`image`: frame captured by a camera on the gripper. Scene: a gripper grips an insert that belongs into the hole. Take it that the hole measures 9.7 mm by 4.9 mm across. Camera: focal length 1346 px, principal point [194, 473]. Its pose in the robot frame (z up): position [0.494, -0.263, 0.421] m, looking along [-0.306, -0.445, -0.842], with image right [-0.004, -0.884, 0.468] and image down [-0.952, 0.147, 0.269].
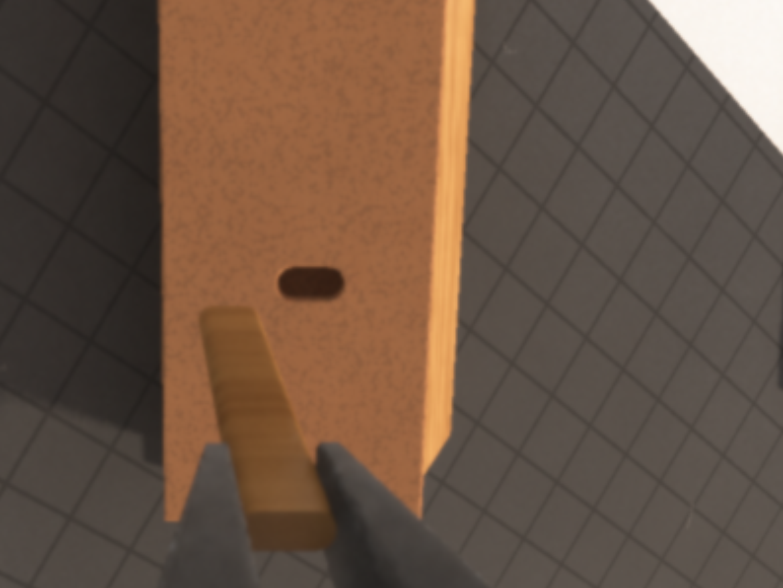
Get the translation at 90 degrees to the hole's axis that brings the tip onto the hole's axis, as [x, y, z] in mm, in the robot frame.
[3.6, -9.6, 6.0]

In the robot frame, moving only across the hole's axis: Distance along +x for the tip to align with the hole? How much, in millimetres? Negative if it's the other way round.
3.6

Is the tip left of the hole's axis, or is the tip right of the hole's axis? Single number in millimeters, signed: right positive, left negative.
-11.3

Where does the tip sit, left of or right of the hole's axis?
Left

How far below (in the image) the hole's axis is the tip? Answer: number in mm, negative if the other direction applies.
3.7

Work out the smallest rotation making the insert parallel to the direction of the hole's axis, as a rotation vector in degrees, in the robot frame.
[-6, 2, -1]

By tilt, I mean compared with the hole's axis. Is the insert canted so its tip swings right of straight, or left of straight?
Left

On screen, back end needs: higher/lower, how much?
Higher, 2°

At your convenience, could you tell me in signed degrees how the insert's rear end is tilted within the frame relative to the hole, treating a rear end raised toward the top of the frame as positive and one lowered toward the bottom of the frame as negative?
-2°

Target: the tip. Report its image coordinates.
[228, 319]

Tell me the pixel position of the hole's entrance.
[310, 284]

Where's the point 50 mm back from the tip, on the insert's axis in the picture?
[259, 430]

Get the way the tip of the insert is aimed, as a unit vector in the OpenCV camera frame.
[-0.04, -0.34, 0.94]

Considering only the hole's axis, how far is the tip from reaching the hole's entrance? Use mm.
Can't tell exactly when looking along the axis: about 0 to 19 mm. A side view would settle it.

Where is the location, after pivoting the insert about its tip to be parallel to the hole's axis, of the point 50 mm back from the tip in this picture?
[207, 414]

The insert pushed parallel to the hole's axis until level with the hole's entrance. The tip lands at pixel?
[231, 308]

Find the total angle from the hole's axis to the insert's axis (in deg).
7°
